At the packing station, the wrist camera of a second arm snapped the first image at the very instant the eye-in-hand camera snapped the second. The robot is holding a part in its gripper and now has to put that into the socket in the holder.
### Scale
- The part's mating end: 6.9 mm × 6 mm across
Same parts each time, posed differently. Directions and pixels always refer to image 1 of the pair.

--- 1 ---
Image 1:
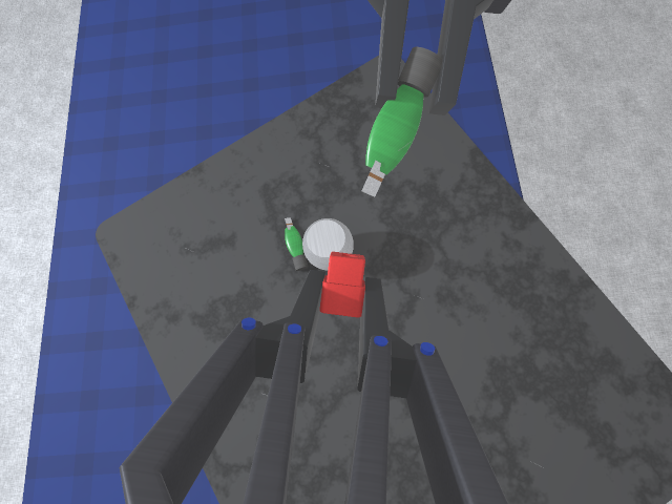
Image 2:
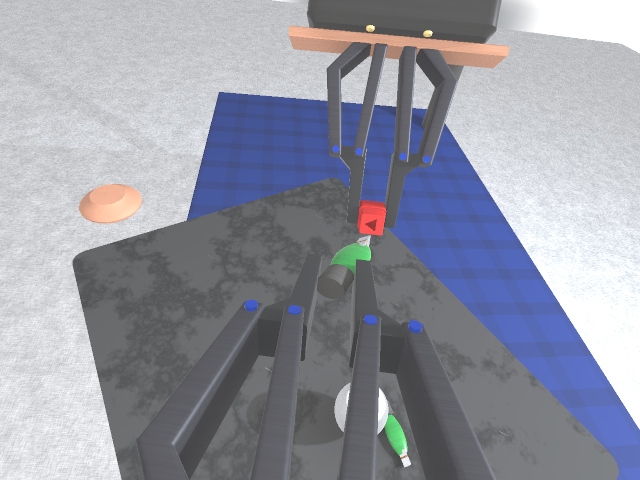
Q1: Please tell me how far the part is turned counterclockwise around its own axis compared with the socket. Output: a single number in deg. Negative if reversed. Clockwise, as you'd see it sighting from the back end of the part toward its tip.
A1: 0
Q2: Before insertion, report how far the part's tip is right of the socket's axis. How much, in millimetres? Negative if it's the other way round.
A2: 4
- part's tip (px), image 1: (366, 193)
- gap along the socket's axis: 27 mm

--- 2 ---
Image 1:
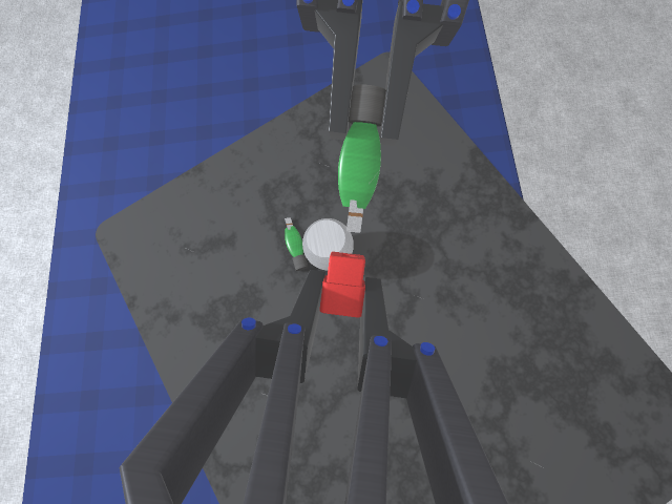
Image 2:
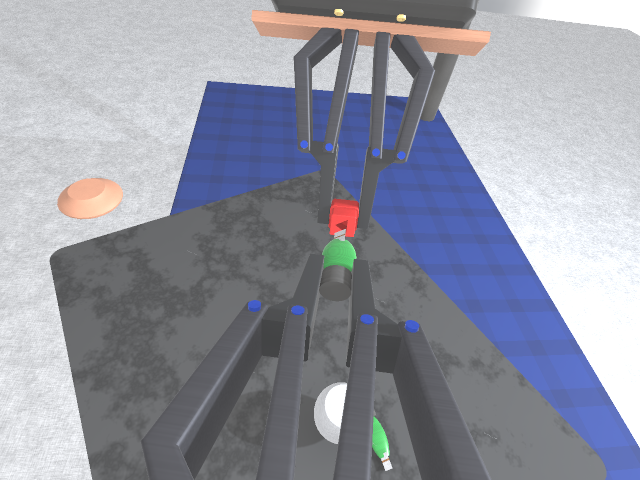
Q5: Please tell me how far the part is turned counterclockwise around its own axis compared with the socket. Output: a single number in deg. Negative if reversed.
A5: 0
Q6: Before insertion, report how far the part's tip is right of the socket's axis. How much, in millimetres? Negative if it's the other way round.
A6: 0
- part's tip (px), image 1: (351, 231)
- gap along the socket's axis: 10 mm

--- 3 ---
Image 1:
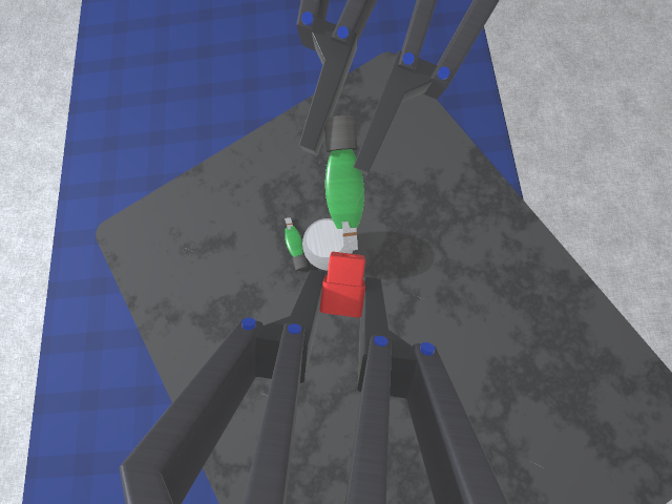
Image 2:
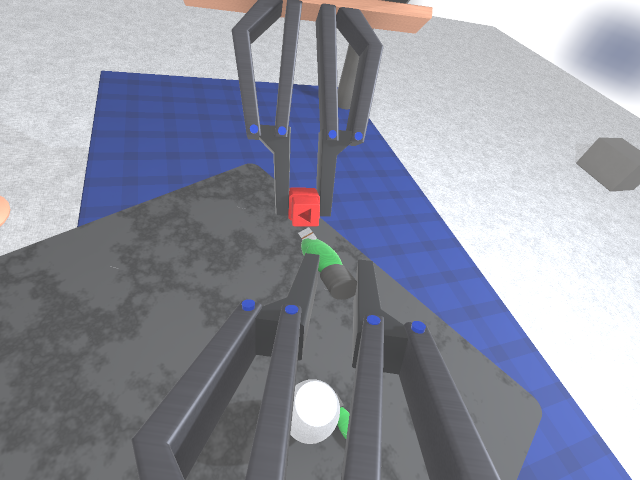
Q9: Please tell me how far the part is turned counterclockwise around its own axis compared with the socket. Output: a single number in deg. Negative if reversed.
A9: -3
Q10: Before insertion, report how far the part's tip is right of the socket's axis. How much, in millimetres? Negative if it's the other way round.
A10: 0
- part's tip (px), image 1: (349, 250)
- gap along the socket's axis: 1 mm

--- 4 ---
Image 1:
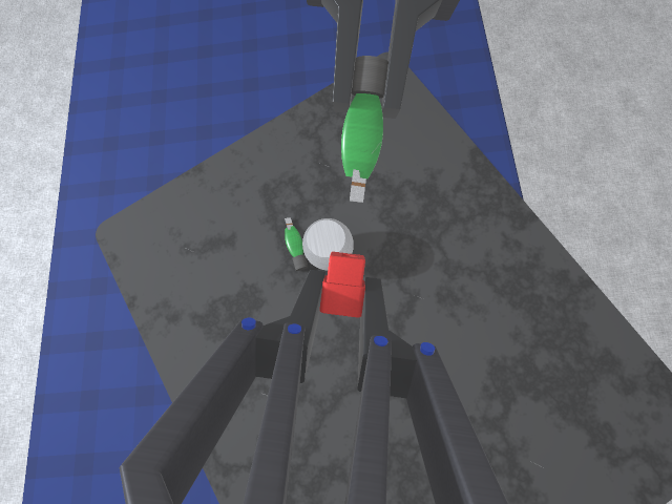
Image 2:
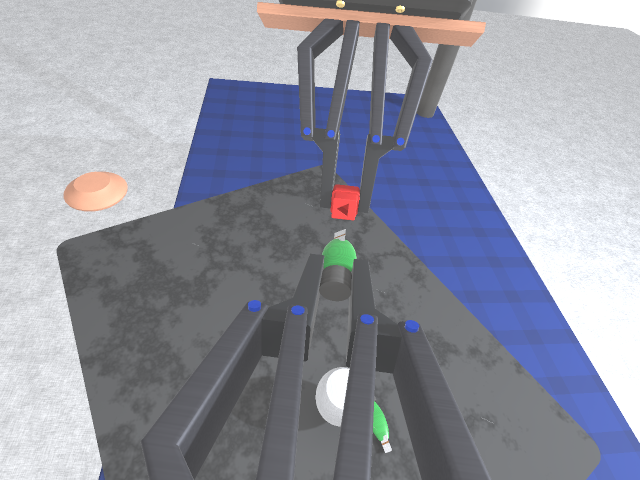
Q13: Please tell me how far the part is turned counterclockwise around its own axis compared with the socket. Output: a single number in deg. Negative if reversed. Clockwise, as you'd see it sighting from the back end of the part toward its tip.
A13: 0
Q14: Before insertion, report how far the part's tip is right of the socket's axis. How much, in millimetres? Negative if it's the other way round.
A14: 0
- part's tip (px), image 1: (353, 201)
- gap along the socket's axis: 23 mm
